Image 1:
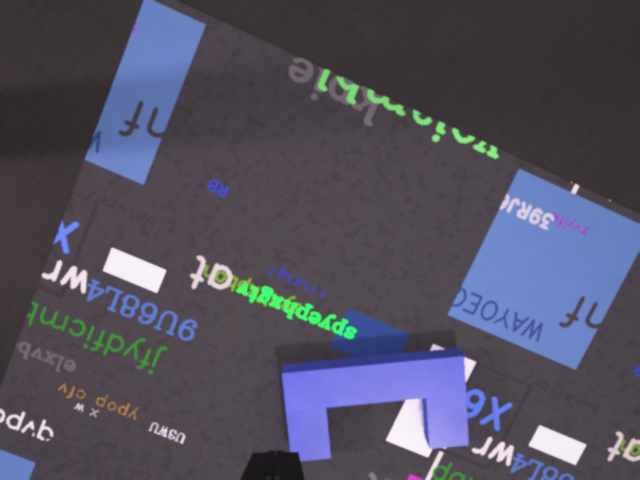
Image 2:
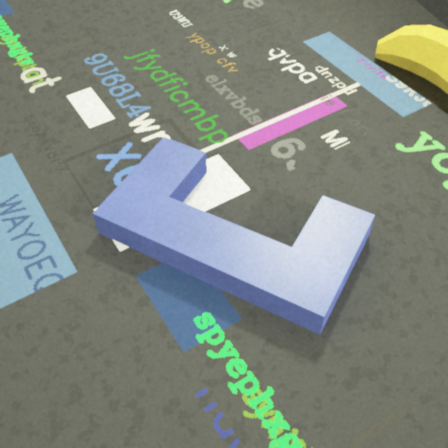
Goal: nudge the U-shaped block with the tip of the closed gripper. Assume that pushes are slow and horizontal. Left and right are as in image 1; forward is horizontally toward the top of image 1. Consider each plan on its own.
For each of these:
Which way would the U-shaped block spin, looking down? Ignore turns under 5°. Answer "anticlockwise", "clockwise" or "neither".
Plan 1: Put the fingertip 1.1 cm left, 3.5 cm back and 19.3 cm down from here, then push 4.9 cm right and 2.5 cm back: anticlockwise
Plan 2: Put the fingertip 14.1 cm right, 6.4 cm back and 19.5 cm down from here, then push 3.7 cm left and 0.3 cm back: neither
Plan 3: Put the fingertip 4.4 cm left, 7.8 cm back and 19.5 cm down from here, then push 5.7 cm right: neither
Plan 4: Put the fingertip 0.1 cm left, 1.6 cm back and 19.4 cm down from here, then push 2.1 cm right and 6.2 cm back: anticlockwise
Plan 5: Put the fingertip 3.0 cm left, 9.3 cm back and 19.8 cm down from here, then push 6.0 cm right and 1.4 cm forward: neither
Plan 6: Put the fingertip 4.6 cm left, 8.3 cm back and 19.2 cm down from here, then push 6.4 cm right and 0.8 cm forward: neither
